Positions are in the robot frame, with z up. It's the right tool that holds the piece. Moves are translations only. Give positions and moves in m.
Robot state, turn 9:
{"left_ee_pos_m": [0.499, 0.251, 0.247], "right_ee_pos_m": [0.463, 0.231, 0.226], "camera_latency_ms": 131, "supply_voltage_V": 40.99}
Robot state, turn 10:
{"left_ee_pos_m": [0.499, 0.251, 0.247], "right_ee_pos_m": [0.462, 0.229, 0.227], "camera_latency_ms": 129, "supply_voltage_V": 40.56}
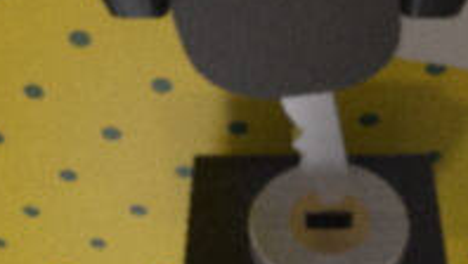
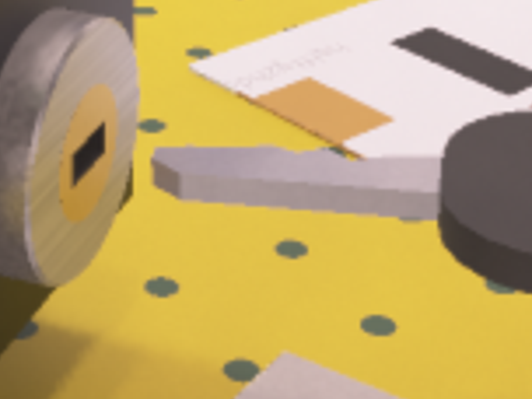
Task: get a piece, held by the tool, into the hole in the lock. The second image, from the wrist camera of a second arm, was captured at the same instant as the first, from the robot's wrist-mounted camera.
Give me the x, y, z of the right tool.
[0.462, 0.229, 0.227]
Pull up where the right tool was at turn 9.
[0.463, 0.231, 0.226]
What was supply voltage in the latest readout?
40.56 V
